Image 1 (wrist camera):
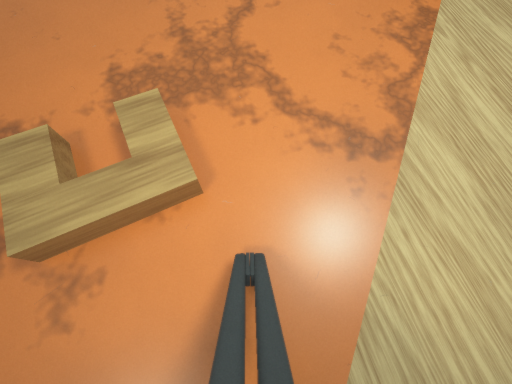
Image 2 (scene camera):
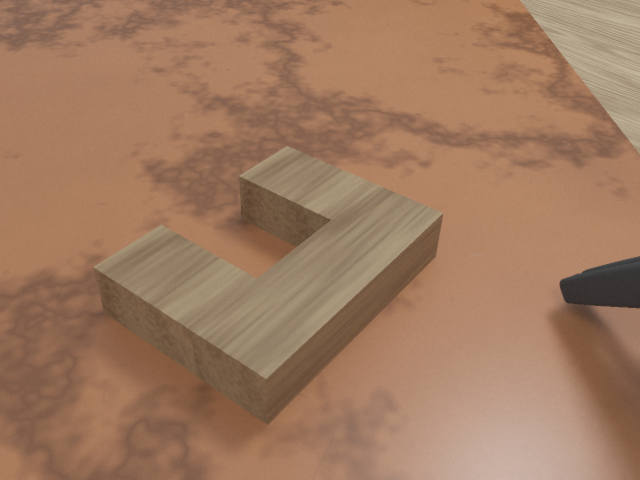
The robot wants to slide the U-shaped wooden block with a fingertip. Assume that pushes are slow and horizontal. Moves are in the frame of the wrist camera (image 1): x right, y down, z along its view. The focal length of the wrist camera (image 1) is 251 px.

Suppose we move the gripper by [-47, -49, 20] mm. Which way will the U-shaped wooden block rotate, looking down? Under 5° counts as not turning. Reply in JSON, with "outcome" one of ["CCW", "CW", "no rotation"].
{"outcome": "CCW"}
